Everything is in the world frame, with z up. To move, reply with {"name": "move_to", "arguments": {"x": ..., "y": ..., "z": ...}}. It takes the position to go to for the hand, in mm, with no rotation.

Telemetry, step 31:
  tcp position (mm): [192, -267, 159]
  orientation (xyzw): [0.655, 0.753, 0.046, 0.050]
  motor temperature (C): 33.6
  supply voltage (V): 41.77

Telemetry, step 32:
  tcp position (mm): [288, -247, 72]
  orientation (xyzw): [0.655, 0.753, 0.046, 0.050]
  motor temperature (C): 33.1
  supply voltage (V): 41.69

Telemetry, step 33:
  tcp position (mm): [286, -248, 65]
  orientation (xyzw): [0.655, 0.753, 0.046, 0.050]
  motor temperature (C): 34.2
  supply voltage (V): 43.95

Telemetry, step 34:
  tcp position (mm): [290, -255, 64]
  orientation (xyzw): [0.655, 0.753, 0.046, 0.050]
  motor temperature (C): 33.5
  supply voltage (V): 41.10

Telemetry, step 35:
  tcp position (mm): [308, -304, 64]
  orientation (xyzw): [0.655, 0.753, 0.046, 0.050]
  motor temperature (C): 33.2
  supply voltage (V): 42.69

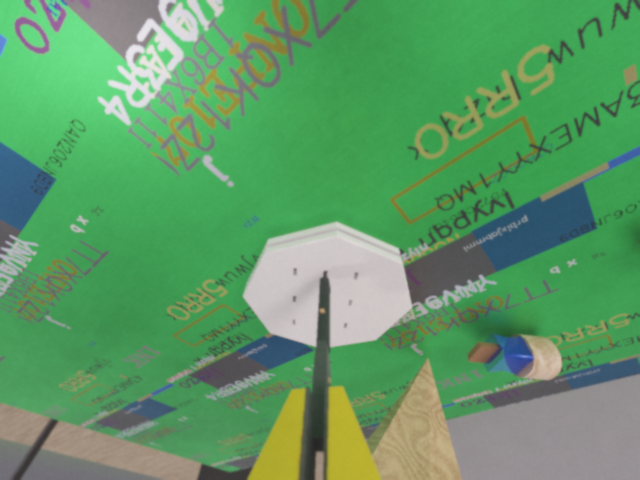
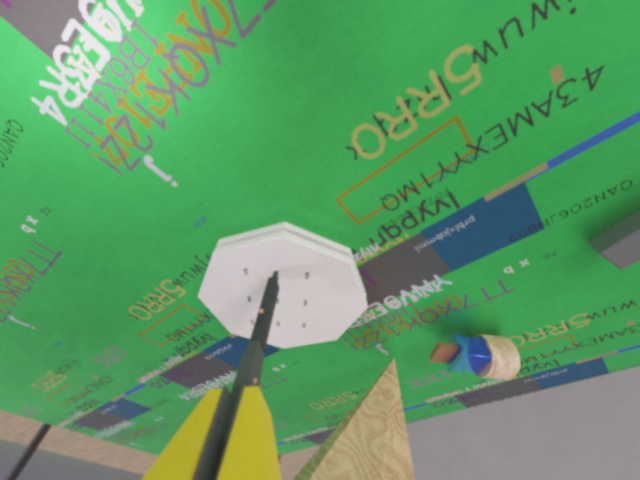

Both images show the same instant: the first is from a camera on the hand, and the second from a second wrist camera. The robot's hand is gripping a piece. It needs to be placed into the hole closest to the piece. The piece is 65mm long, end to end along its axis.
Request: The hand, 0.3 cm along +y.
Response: {"name": "move_to", "arguments": {"x": 308, "y": -301, "z": 64}}
